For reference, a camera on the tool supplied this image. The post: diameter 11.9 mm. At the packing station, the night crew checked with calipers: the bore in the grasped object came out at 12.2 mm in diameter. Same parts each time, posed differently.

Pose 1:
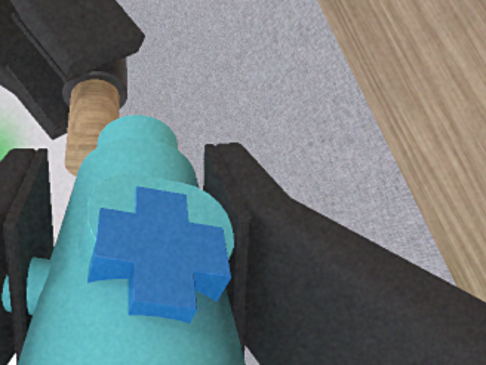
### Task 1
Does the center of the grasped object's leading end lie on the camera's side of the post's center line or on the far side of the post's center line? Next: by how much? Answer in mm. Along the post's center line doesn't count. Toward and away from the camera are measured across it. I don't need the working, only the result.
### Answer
9.1 mm to the camera's side
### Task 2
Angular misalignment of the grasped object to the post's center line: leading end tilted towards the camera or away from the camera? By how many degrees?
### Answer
9 degrees away
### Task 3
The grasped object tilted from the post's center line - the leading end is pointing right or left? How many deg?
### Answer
3 degrees right
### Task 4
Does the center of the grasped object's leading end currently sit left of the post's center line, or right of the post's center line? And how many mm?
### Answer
9.3 mm right
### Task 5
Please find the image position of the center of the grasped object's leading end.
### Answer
(137, 145)
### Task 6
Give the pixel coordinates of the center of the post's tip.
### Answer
(92, 164)

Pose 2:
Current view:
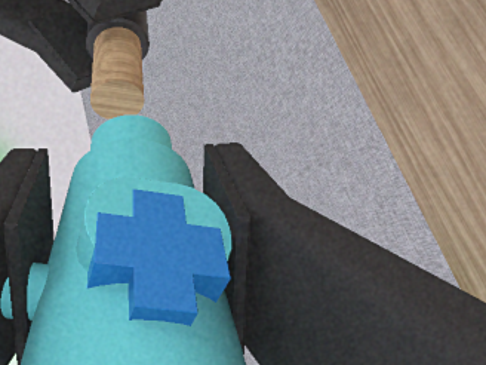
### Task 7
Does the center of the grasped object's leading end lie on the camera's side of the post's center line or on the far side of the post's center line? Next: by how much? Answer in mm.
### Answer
0.0 mm
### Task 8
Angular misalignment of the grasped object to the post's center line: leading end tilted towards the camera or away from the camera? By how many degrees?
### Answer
5 degrees away
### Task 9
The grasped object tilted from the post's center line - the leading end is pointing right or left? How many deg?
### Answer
1 degree right
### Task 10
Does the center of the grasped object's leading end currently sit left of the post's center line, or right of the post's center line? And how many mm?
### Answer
2.8 mm right
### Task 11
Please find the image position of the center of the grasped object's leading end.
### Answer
(131, 144)
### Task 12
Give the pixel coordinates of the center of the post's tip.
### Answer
(117, 101)

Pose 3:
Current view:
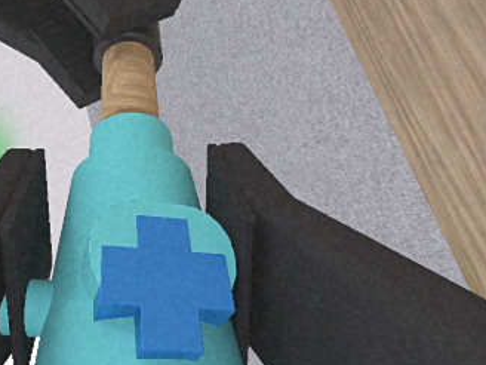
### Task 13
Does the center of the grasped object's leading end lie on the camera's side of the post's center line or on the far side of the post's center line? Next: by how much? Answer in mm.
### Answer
0.0 mm
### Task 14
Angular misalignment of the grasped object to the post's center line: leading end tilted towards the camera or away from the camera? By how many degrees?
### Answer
0 degrees
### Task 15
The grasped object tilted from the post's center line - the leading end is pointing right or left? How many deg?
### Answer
0 degrees
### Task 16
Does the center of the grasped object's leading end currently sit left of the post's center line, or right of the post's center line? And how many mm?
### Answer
0.0 mm
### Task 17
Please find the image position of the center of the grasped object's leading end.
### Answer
(130, 139)
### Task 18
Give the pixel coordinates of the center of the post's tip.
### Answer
(130, 128)

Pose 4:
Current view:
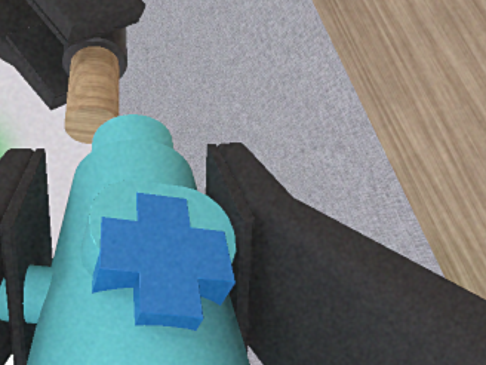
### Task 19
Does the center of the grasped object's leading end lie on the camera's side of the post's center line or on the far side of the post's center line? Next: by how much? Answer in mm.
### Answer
3.8 mm to the camera's side
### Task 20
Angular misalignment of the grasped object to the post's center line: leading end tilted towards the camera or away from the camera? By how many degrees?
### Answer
6 degrees away
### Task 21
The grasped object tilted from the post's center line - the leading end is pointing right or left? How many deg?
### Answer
1 degree right
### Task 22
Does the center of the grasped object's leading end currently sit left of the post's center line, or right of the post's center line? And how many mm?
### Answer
8.4 mm right
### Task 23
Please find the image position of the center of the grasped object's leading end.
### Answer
(132, 144)
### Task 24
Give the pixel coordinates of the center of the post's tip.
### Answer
(91, 126)

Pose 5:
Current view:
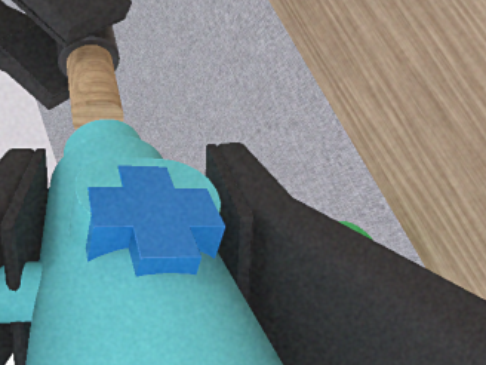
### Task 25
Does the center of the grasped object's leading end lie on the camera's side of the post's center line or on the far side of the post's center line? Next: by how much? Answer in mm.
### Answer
5.1 mm to the camera's side
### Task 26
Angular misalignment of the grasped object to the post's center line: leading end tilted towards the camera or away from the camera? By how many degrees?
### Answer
16 degrees away
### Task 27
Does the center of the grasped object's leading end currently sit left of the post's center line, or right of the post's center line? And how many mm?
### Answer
0.0 mm
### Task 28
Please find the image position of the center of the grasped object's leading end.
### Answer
(103, 152)
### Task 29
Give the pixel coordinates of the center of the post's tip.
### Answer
(98, 119)
